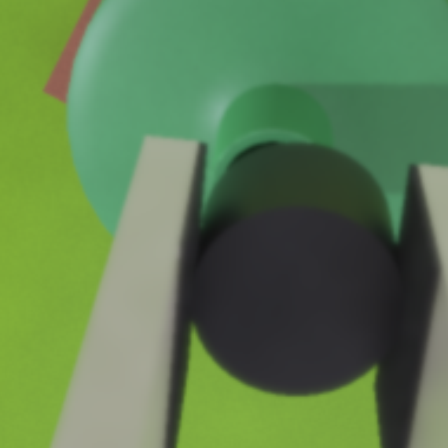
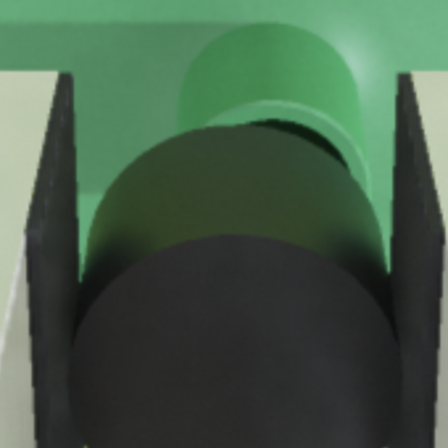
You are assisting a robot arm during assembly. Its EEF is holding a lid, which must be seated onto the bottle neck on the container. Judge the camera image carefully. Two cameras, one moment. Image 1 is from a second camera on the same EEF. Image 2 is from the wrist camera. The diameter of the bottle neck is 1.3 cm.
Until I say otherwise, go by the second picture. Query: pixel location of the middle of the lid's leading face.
(235, 261)
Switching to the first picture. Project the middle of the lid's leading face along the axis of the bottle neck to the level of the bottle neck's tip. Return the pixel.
(296, 192)
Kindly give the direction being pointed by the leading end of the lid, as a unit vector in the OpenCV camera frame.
[0.00, -0.46, 0.89]
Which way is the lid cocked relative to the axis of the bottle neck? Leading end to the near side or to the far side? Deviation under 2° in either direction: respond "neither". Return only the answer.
neither
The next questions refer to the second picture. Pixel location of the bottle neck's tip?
(271, 195)
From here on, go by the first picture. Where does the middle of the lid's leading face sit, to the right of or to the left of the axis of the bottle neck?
right
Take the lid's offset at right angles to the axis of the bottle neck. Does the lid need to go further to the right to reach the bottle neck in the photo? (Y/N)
N
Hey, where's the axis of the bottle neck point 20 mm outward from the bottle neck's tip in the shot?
(270, 274)
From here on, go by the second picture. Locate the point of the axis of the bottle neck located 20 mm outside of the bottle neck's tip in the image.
(277, 337)
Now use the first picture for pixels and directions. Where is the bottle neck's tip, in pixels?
(273, 190)
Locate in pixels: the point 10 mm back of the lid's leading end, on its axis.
(297, 275)
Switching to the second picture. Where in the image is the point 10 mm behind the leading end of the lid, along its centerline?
(235, 337)
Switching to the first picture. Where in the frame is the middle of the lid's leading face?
(296, 230)
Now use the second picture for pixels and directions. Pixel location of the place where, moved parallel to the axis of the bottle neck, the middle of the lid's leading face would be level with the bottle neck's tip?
(235, 196)
